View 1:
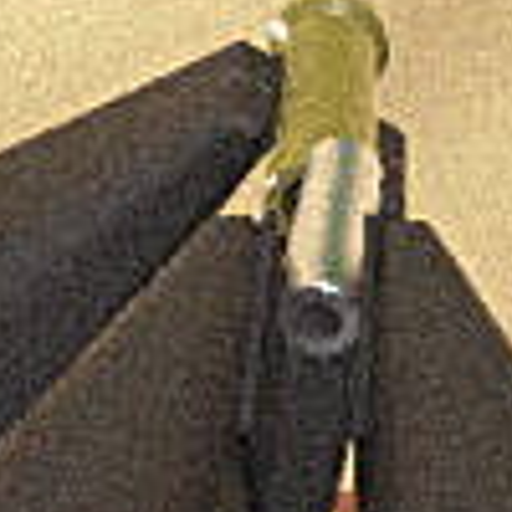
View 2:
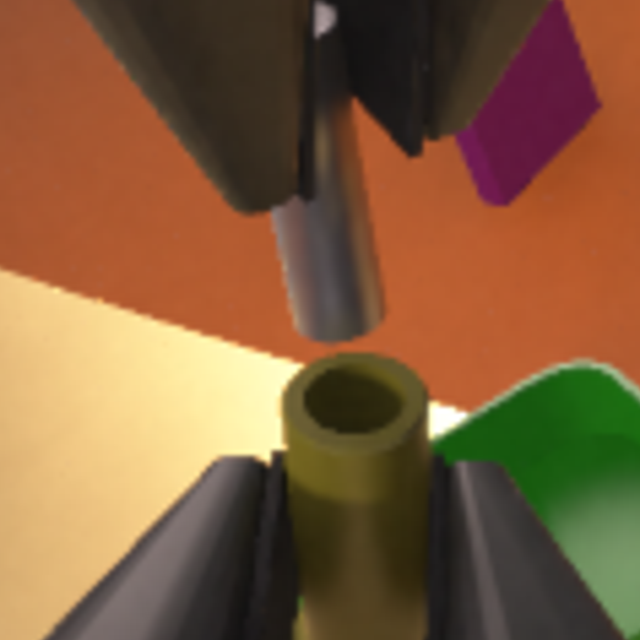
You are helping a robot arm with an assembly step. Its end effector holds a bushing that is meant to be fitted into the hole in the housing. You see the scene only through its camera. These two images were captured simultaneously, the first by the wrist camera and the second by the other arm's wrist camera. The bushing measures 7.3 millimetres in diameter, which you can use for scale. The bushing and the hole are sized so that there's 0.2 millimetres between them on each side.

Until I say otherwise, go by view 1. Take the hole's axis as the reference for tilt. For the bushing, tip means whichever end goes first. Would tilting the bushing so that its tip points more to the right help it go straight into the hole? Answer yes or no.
no

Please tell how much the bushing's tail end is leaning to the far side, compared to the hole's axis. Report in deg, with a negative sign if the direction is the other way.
-6

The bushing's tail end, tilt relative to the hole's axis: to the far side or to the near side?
Near side

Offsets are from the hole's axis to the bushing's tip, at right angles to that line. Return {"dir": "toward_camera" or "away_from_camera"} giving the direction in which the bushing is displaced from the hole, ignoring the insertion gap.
{"dir": "toward_camera"}

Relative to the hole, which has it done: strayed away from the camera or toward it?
toward
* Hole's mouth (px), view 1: [318, 205]
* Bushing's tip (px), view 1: [343, 170]
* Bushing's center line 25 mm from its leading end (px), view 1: [318, 320]
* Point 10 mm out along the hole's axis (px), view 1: [314, 268]
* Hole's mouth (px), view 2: [354, 398]
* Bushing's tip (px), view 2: [340, 313]
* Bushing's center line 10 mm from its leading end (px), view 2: [320, 206]
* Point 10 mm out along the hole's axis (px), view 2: [348, 296]
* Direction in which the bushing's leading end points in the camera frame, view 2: [0.10, 0.89, 0.44]
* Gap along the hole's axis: 2.6 mm
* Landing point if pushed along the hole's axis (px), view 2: [342, 339]
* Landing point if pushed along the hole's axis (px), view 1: [343, 154]
